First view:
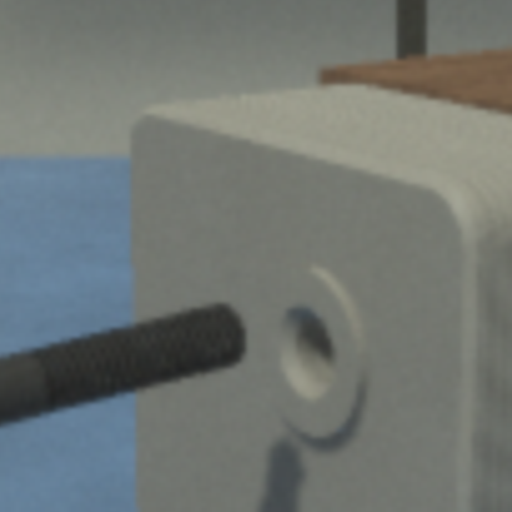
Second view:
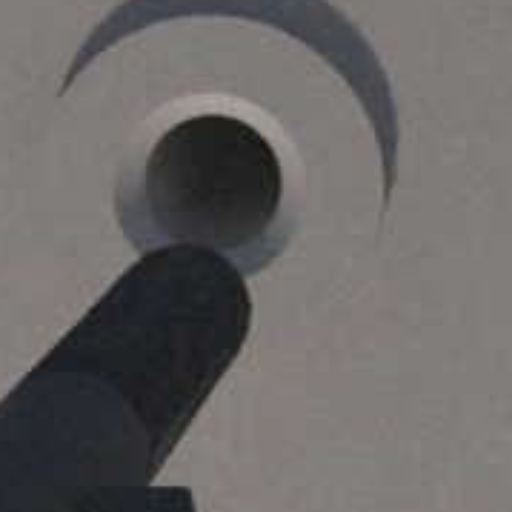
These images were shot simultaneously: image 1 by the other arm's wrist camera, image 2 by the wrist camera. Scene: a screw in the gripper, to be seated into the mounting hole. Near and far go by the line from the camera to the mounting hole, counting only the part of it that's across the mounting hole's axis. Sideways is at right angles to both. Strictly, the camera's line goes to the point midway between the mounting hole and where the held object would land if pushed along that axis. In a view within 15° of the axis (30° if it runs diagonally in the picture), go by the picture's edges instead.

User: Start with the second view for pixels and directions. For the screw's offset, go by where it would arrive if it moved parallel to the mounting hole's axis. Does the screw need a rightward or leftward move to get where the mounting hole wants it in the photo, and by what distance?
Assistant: Leftward, 2 mm

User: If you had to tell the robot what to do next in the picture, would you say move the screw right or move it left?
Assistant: I'd say move it left.

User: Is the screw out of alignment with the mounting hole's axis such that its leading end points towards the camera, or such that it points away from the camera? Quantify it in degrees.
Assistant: 1 deg away

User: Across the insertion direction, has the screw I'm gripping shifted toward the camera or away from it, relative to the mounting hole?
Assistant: It has shifted away from the camera.

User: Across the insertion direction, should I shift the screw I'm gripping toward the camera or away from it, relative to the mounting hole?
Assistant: I should shift it toward the camera.

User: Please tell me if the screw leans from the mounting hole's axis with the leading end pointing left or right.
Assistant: Right

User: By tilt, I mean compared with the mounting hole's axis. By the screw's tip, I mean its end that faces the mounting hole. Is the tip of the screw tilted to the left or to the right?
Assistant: The tip is tilted to the right.

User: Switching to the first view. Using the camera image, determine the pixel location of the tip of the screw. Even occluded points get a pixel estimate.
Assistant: (228, 333)

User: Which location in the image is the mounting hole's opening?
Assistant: (306, 352)

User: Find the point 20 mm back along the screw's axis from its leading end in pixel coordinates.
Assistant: (87, 369)

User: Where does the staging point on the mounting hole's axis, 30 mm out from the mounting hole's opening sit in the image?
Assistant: (93, 394)

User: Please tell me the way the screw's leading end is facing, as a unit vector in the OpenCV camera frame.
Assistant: [0.85, -0.17, 0.50]

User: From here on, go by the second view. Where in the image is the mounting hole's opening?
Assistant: (209, 189)

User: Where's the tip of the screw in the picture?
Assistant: (185, 309)

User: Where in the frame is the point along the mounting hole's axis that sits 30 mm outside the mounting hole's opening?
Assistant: (123, 331)

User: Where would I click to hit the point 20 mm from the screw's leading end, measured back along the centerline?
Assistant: (104, 409)

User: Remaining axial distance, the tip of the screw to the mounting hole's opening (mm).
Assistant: 11 mm

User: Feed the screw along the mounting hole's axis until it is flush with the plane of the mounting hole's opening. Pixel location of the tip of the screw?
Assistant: (212, 258)

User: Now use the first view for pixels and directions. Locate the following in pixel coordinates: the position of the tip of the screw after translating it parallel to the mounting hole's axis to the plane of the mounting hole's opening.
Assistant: (304, 319)
